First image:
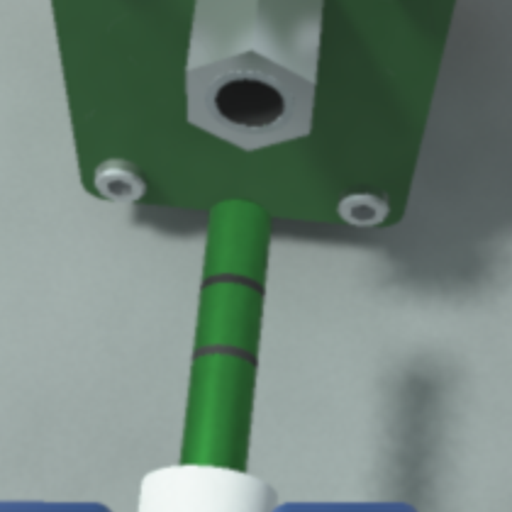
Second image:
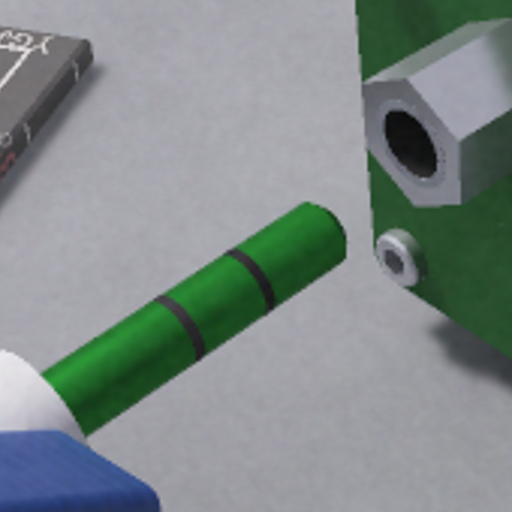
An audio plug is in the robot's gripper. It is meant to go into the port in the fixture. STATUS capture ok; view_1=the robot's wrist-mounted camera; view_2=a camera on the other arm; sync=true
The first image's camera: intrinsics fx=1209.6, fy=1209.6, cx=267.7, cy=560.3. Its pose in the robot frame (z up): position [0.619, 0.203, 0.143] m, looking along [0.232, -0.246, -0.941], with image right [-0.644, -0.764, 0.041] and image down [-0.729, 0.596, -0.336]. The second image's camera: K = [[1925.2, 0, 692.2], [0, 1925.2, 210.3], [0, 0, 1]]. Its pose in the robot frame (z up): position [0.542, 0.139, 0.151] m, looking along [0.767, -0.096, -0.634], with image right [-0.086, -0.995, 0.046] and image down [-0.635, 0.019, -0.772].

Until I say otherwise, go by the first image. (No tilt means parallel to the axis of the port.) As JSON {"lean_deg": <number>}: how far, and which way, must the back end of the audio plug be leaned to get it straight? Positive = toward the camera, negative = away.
{"lean_deg": 3}
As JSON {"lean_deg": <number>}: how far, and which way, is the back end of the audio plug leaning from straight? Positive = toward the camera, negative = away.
{"lean_deg": -3}
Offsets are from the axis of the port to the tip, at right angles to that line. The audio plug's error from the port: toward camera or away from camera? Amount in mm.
Away from camera, 3.5 mm.
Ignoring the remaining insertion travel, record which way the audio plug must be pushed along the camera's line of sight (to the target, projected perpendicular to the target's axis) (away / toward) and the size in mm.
Toward, 3.5 mm
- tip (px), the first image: (241,210)
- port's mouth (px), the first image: (249,103)
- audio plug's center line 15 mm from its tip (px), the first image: (226,345)
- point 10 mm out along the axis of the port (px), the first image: (240,186)
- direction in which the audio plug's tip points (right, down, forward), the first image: [0.09, -0.95, 0.29]
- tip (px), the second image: (330,227)
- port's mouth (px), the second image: (410,143)
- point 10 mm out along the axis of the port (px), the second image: (326,194)
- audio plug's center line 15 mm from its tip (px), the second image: (194,317)
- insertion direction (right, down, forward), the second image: [0.65, -0.46, 0.61]
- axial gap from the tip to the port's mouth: 0.0102 m
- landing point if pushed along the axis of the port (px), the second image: (414,175)
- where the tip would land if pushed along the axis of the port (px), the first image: (251,127)
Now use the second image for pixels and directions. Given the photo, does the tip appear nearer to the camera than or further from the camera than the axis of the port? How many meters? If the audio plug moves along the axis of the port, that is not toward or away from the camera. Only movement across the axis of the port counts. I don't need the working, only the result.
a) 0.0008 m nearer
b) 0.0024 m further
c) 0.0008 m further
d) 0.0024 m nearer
b
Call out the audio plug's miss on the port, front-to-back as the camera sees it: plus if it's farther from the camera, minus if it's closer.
+2.4 mm
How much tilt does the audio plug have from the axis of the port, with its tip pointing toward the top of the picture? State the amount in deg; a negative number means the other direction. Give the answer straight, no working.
2
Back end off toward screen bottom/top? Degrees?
Toward screen bottom, 2°
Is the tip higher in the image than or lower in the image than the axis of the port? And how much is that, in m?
0.0026 m lower
